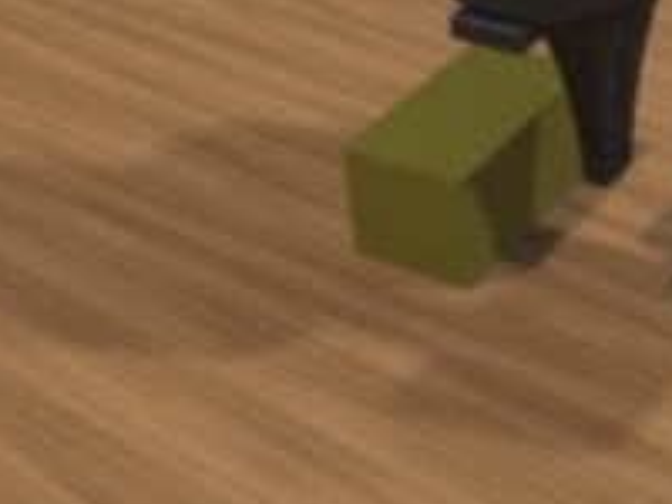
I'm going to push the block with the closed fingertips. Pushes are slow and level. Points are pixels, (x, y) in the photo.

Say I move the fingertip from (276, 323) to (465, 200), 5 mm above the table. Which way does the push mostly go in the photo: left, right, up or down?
right

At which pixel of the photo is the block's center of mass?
(475, 157)

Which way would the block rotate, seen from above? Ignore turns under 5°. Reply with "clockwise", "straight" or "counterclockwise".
straight
